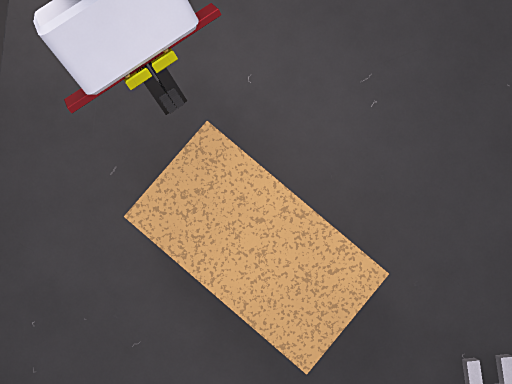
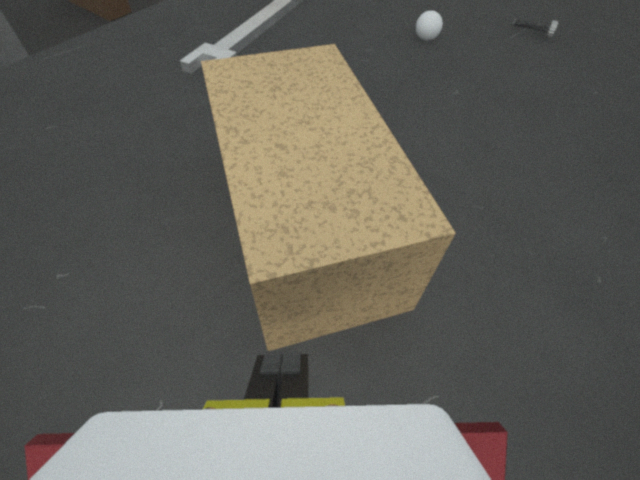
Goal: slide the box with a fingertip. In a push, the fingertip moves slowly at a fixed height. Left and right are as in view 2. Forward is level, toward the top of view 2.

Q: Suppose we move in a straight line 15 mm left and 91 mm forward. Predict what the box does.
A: It slides, and turns clockwise by about 15° (seen from above).
